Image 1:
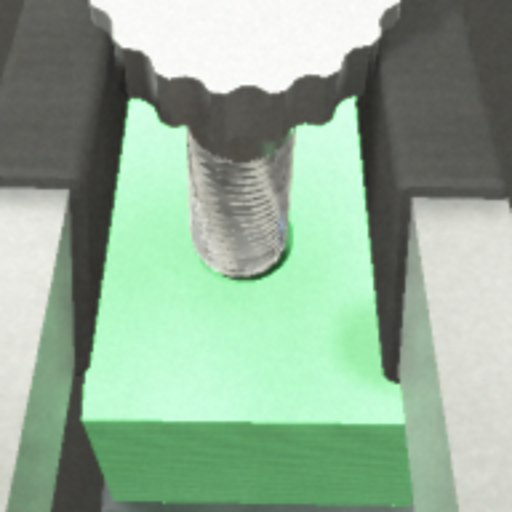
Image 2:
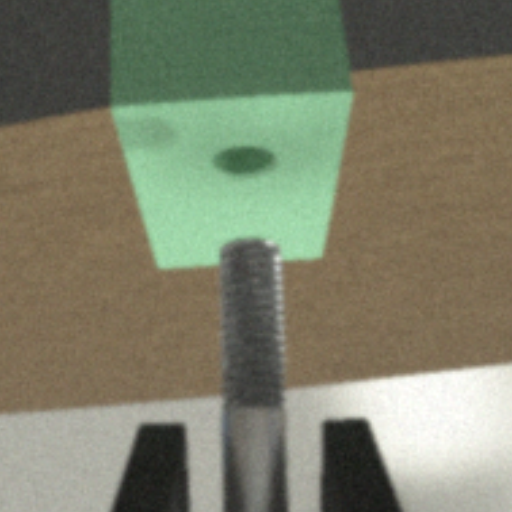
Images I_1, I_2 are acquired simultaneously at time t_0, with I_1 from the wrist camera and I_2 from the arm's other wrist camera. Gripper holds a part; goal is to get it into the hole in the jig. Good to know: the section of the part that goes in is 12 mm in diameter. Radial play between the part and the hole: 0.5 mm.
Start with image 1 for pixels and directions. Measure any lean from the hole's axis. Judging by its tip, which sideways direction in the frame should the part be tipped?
Right
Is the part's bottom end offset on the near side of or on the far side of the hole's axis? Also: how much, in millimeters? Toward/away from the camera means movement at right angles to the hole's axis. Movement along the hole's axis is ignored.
Near side, 9.7 mm
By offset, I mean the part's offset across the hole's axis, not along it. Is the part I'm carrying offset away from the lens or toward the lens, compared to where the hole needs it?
It's offset toward the lens.
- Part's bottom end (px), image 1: (238, 232)
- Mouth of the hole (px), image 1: (246, 233)
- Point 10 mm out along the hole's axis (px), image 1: (243, 203)
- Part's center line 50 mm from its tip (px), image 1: (243, 20)
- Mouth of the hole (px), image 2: (242, 163)
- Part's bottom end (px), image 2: (250, 248)
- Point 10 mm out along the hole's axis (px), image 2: (246, 207)
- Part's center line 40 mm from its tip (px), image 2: (255, 464)
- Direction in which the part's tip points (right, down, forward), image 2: [-0.01, -0.95, 0.33]
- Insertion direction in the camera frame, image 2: [-0.06, -0.94, 0.33]
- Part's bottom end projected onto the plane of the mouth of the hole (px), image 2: (241, 140)
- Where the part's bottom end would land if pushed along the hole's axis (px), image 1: (245, 302)
